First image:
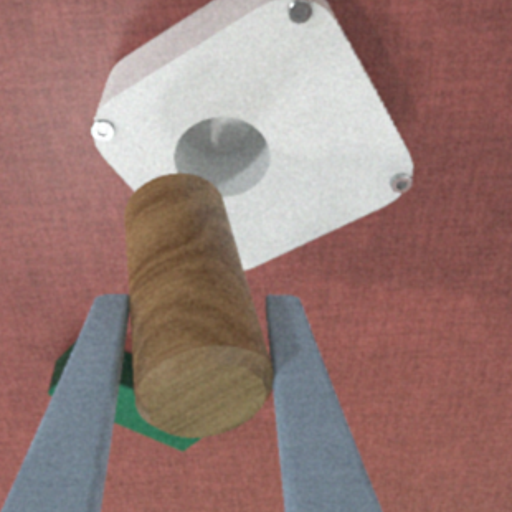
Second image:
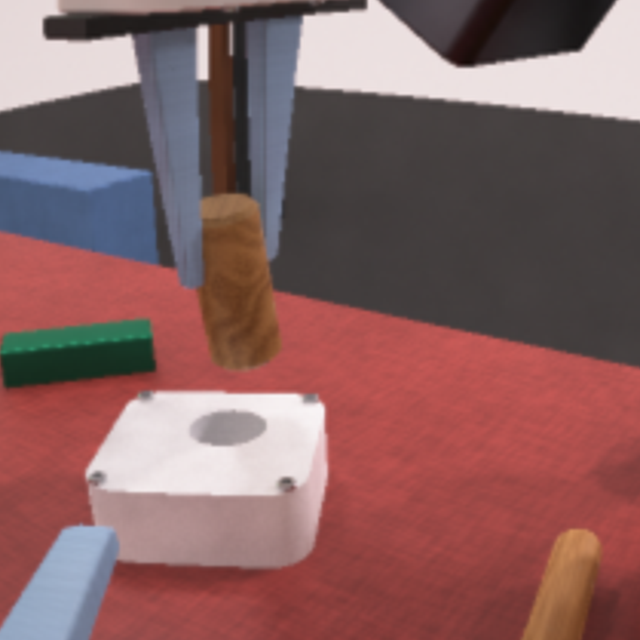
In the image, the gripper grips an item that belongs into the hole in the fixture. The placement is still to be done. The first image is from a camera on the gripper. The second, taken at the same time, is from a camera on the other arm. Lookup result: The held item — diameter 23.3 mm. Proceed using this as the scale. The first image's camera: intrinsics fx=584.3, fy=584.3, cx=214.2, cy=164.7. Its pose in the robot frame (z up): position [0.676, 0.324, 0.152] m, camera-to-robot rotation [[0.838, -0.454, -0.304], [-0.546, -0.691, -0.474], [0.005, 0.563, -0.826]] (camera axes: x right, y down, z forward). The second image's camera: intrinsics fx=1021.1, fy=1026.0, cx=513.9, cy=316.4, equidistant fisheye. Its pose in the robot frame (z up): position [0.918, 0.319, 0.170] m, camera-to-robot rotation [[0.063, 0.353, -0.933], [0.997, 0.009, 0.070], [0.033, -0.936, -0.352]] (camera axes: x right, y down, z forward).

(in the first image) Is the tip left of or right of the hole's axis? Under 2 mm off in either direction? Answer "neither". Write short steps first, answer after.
Tip at [174, 208], hole at [222, 158]
Gap along the axis ≈ 20.8 mm
Pushed straight in, it lands at [178, 159]
Its miss has a component of 43.7 px left
Scale that way ≈ 3.81 px/mm
Offset = 43.7 / 3.81 = 11.5 mm
Final answer: Left

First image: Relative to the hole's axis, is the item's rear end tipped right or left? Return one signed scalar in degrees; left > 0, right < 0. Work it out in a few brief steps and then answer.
Tip at [174, 208]
50 mm back along its center line: [207, 398]
If it were straight, that would be at [158, 401]
The difference has a component of 48.4 px right
At about 6.13 px/mm, that's 48.4 / 6.13 = 7.9 mm
Its rear end leans asin(7.9 / 50) = 9° that way, so its tip points left
Final answer: -9

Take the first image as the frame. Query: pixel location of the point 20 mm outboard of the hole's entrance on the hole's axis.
[223, 206]

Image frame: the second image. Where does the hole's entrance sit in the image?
[227, 427]

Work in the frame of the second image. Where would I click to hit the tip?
[247, 355]

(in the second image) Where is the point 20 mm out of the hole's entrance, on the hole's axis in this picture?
[222, 369]

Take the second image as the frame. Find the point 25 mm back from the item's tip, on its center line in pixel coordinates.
[233, 284]

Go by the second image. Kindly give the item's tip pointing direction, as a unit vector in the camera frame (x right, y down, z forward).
[0.05, 0.88, 0.48]

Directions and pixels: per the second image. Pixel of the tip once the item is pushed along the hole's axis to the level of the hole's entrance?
[251, 414]

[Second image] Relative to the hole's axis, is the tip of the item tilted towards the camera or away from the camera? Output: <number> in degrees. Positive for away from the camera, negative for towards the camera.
6

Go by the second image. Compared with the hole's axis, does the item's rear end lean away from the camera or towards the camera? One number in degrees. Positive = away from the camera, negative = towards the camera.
-6
